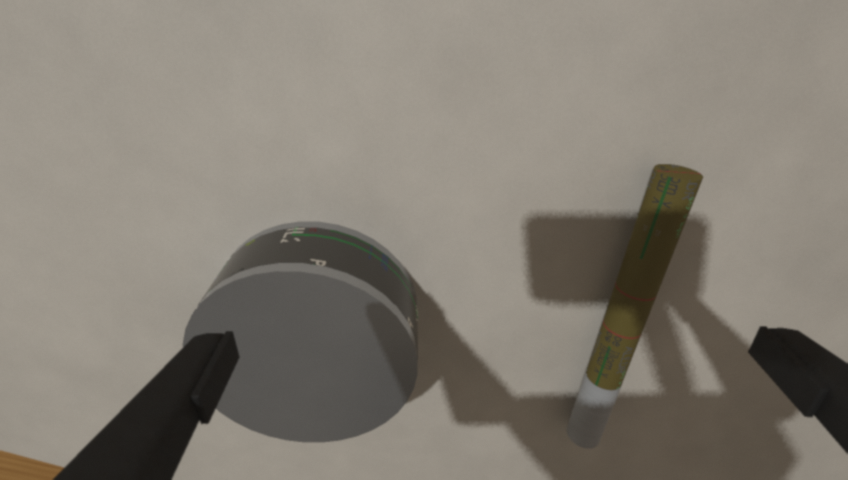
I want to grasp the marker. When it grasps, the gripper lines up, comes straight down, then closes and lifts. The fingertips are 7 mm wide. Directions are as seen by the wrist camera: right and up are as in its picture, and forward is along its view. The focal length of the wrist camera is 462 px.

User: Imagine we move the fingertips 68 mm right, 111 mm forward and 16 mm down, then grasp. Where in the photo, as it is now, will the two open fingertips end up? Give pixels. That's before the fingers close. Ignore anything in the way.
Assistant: (498, 324) and (727, 321)

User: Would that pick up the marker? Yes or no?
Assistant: Yes
